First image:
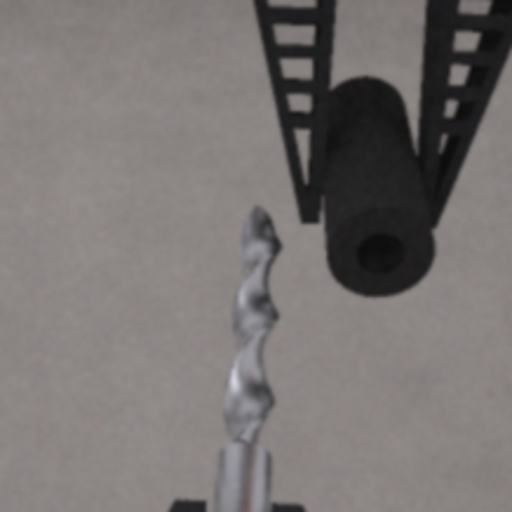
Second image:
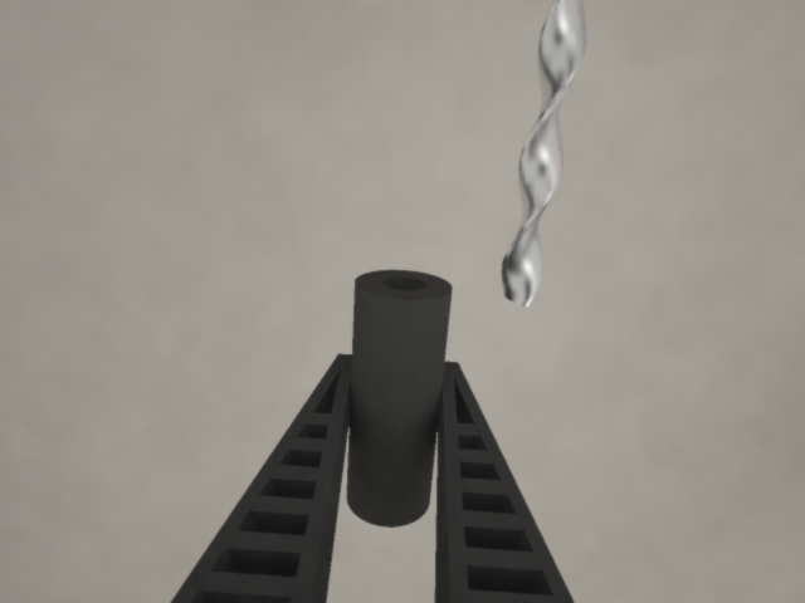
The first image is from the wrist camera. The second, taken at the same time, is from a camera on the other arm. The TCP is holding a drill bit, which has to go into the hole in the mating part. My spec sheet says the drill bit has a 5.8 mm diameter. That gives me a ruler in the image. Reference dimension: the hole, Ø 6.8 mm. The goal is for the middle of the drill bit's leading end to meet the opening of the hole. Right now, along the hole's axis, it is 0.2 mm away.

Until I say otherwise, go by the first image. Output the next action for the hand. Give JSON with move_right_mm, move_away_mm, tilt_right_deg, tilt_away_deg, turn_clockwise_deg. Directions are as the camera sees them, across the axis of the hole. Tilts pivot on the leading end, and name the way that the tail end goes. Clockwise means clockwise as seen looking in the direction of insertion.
{"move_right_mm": 15.8, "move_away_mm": 6.6, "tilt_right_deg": 2, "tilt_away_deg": 0, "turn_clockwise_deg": 0}

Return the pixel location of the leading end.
[263, 222]

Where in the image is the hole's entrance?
[380, 254]

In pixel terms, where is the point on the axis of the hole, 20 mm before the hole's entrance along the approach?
[393, 347]

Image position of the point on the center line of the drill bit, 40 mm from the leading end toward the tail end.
[247, 435]

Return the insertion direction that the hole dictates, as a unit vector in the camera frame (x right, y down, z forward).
[0.03, -0.66, 0.75]

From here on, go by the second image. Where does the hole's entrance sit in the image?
[403, 283]

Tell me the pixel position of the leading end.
[516, 299]

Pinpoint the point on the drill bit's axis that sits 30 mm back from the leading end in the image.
[556, 76]

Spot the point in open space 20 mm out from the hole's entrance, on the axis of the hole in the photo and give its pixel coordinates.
[413, 148]

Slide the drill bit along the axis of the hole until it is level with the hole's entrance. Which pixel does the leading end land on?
[516, 300]

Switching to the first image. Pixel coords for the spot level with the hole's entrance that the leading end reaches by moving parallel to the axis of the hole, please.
[263, 222]

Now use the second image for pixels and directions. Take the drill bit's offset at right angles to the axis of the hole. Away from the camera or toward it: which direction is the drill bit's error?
Toward the camera.
